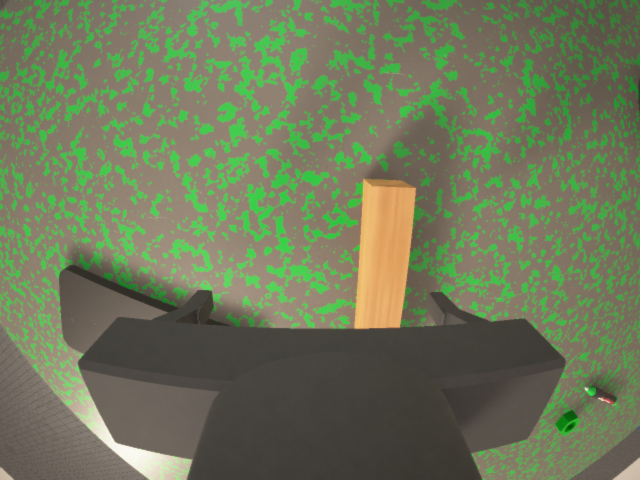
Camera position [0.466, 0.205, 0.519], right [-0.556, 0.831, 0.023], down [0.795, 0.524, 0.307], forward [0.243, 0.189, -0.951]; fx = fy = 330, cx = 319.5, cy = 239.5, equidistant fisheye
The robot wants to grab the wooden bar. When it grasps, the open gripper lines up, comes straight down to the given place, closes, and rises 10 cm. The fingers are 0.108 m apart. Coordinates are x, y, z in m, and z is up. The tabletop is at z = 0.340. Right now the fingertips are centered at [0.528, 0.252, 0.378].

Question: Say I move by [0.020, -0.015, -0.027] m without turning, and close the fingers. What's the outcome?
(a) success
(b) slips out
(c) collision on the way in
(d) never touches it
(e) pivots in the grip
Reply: c

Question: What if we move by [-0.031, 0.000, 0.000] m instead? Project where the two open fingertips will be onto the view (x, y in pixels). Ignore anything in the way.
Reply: [242, 249] and [465, 251]

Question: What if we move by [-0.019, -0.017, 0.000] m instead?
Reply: [199, 251] and [426, 254]
